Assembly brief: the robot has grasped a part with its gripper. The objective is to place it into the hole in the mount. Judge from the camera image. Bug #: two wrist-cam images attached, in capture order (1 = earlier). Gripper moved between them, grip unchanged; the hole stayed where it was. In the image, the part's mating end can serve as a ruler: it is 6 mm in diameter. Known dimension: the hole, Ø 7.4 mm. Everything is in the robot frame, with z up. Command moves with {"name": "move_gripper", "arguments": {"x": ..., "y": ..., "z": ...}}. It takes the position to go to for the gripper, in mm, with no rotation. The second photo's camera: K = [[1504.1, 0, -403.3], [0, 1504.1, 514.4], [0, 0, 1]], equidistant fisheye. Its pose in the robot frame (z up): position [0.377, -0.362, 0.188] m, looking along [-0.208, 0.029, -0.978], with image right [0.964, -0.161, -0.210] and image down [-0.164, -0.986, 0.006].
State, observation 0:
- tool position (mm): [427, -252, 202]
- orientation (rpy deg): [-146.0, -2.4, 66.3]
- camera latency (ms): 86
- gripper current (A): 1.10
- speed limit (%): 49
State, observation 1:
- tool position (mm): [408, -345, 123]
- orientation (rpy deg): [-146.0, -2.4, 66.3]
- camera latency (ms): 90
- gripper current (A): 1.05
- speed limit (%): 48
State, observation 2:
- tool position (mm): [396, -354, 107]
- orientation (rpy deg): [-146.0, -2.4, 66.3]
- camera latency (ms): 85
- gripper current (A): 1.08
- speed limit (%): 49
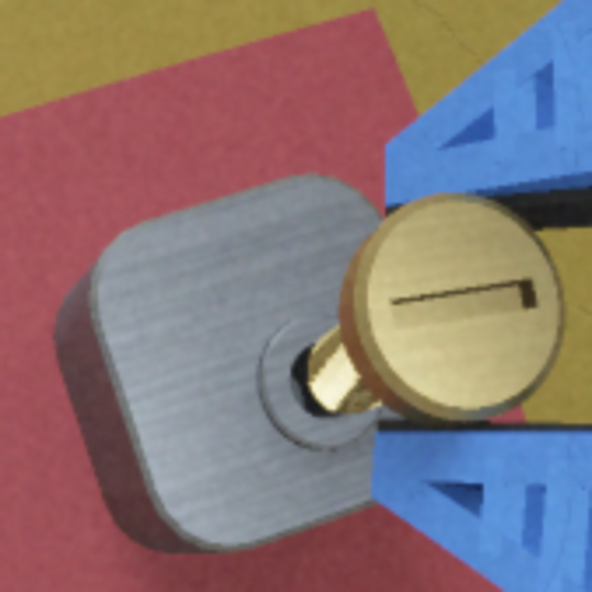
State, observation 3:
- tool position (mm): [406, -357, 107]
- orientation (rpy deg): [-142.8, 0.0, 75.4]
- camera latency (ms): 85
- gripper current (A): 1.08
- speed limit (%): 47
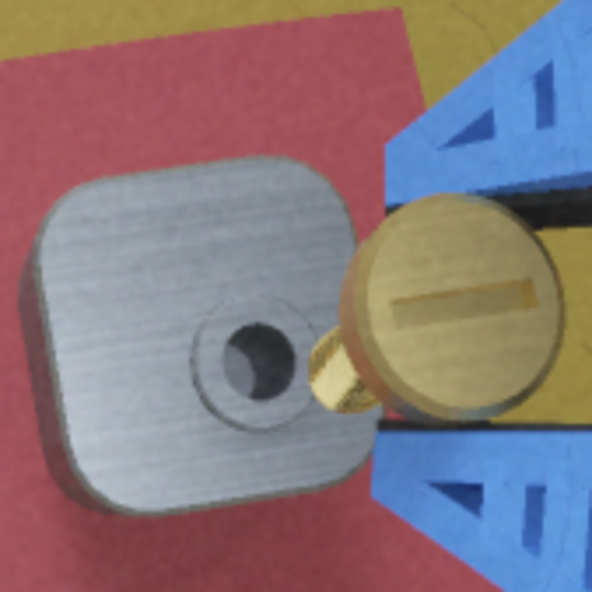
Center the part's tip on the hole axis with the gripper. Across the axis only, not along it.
{"name": "move_gripper", "arguments": {"x": 409, "y": -353, "z": 107}}
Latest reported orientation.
[-142.8, 0.0, 75.4]
